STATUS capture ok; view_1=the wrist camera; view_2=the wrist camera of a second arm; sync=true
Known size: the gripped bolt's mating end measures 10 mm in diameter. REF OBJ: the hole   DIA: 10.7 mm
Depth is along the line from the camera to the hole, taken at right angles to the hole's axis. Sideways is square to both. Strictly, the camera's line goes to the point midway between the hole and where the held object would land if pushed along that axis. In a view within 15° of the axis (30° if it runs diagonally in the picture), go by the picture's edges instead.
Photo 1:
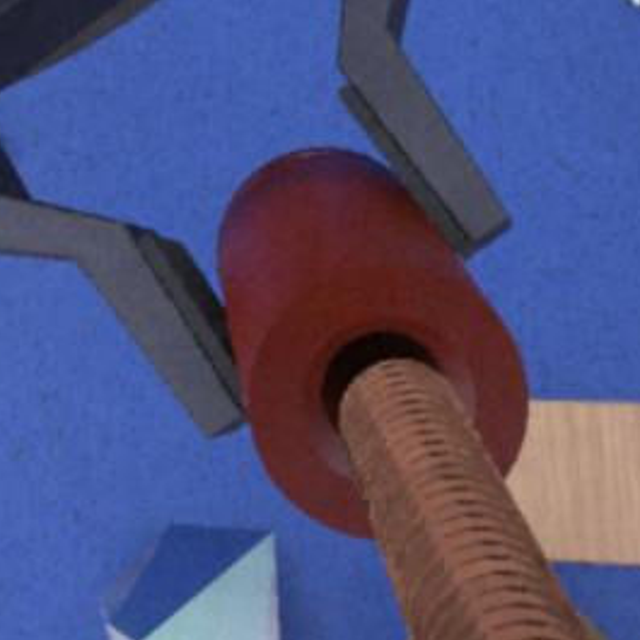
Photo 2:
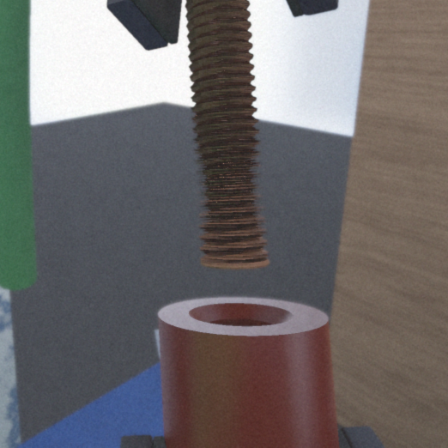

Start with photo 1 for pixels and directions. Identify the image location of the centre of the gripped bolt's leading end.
(399, 418)

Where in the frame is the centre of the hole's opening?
(388, 402)

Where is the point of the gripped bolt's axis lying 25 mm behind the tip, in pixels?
(481, 604)

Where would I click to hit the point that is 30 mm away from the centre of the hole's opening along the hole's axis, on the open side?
(480, 615)

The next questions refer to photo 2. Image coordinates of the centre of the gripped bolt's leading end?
(234, 264)

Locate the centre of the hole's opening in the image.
(239, 313)

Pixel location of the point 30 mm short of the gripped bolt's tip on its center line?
(220, 62)

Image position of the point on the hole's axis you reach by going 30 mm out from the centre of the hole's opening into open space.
(226, 112)

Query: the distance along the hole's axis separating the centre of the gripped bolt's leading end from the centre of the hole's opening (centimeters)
0.73 cm

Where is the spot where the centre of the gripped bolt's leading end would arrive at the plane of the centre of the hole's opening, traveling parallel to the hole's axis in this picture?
(237, 316)

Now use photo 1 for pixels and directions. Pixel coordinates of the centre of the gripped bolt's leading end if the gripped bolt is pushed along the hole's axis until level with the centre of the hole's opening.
(381, 378)

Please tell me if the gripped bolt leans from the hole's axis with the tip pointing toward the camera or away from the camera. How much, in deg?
0°

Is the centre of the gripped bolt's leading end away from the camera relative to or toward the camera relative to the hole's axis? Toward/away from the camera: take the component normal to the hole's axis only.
Toward
